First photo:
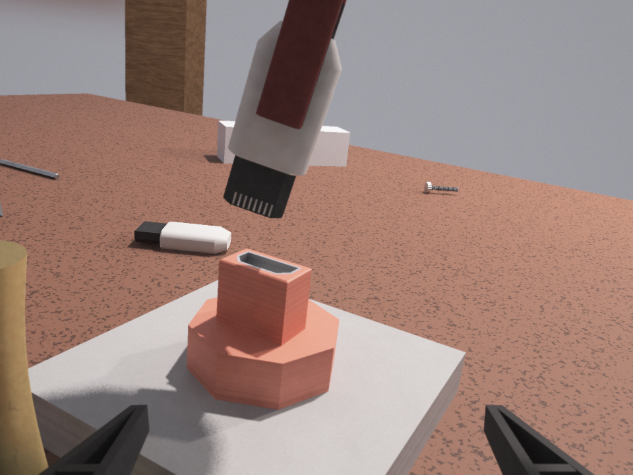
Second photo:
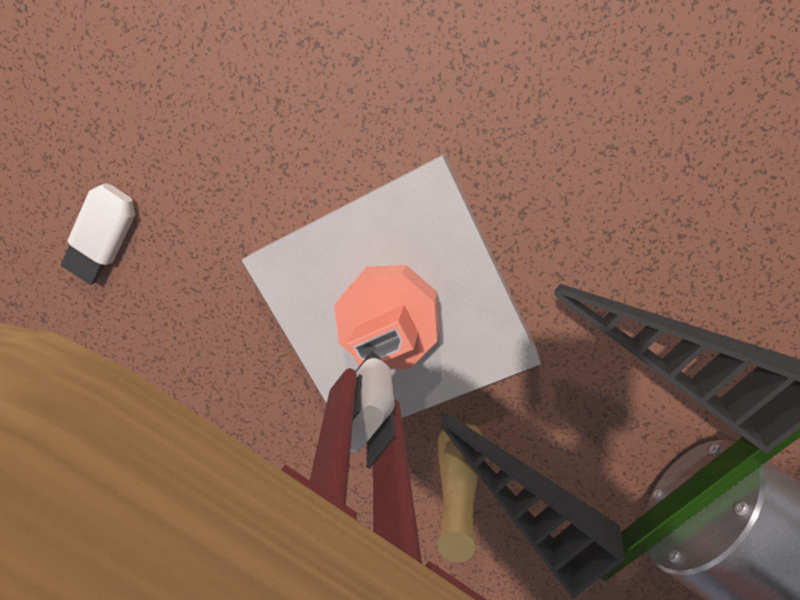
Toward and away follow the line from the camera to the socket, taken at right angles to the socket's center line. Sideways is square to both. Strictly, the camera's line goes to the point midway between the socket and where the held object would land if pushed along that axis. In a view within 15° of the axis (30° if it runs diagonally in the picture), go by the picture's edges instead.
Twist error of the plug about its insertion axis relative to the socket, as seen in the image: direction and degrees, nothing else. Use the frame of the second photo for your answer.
counterclockwise 25°
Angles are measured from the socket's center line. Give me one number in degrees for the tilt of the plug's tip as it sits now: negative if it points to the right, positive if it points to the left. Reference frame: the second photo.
+6°
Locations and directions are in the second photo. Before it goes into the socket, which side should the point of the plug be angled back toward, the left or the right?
It should be angled back toward the right.
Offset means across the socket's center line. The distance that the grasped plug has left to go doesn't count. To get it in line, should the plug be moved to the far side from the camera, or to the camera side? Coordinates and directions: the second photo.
To the camera side, 5 mm.
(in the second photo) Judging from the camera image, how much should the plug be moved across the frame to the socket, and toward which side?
1 mm toward the right
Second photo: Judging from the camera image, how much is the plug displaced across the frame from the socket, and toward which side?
1 mm toward the left
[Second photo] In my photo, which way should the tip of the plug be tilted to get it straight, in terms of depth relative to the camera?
Toward the camera
